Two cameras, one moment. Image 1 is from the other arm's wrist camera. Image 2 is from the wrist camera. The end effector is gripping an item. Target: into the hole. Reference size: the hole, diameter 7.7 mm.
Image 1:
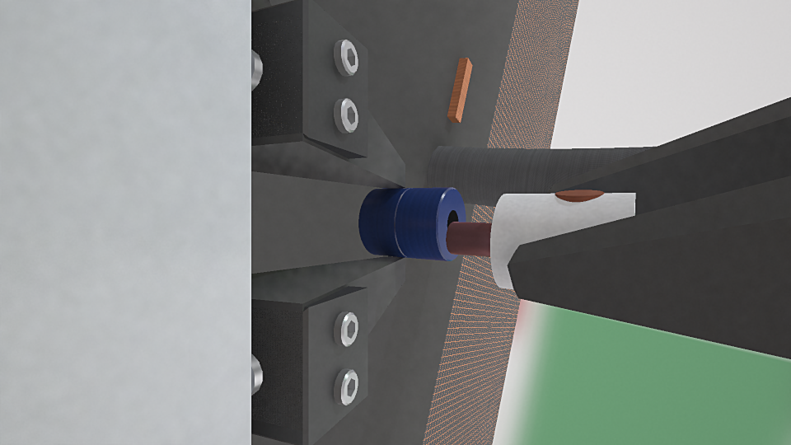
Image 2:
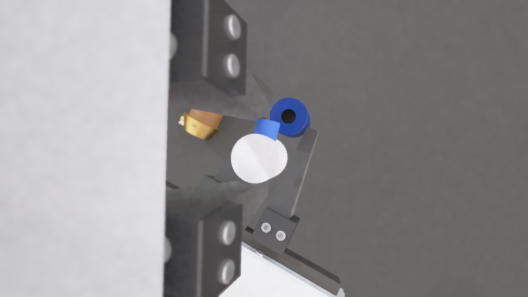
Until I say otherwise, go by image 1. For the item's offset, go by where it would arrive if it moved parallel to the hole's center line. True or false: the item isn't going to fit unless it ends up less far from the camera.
False
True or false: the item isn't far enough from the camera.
True
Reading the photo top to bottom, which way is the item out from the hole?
Toward the bottom
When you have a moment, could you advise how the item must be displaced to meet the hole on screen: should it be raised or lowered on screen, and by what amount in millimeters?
Raised, 3.1 mm
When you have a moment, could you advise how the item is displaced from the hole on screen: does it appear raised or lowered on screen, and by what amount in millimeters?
Lowered, 3.1 mm
